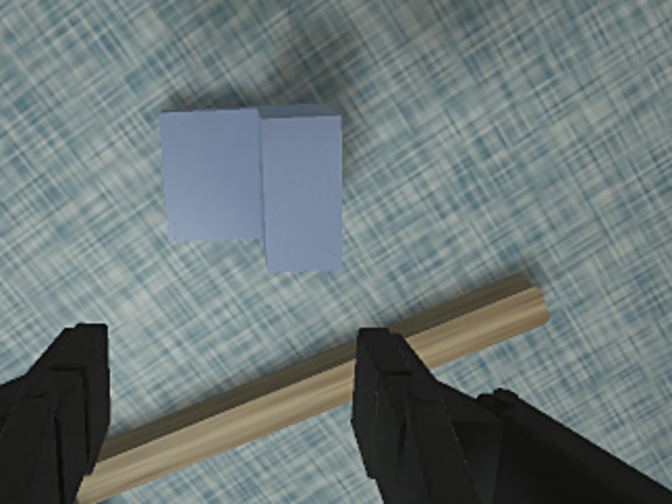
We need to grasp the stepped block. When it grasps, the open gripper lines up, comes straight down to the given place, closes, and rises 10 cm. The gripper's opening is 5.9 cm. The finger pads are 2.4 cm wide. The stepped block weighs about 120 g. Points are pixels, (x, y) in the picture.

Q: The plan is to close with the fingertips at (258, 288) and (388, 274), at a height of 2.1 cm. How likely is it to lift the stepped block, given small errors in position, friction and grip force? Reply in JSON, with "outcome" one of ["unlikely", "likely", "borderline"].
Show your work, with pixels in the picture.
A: Way in: clear.
Between the pads: nothing. They close 0.8 cm to the side of it.
Answer: {"outcome": "unlikely"}
